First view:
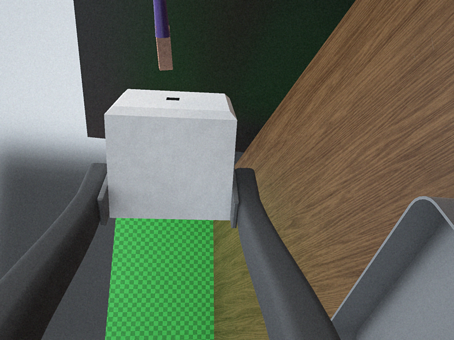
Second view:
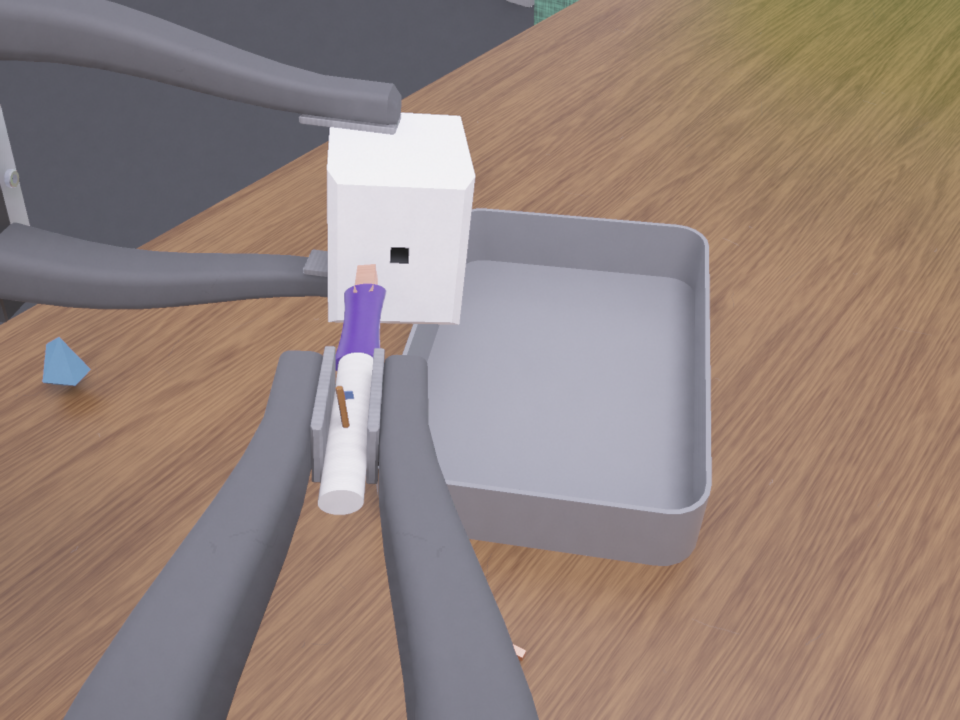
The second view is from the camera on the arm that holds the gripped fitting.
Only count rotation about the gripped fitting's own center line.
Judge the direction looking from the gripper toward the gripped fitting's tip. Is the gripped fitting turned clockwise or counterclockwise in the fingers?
counterclockwise

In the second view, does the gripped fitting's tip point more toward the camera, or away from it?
away

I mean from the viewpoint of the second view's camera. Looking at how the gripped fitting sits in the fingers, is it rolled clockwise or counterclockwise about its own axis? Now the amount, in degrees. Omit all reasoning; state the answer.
8 degrees counterclockwise

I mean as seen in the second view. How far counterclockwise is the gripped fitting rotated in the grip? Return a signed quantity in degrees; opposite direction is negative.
+8
